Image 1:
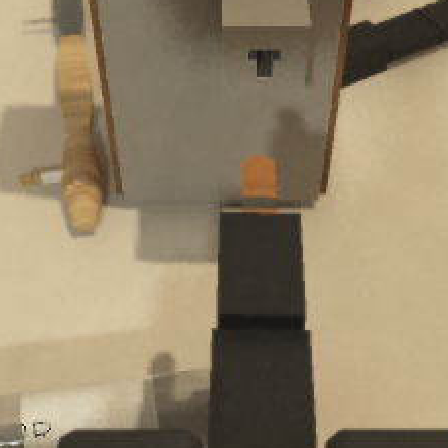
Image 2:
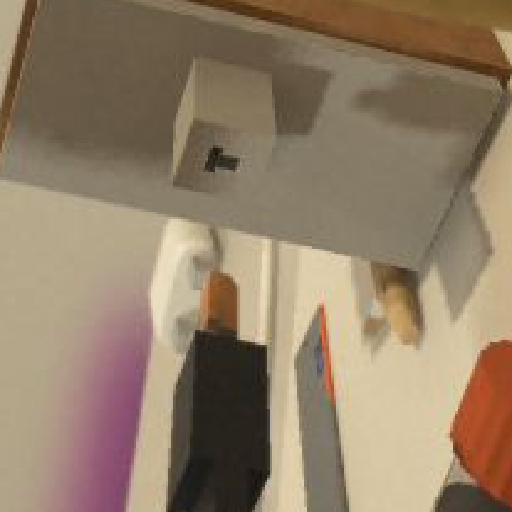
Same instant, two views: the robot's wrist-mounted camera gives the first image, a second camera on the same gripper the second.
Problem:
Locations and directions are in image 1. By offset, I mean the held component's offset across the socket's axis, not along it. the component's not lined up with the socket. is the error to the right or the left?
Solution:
to the left

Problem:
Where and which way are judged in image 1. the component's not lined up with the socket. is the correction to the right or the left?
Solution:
to the right
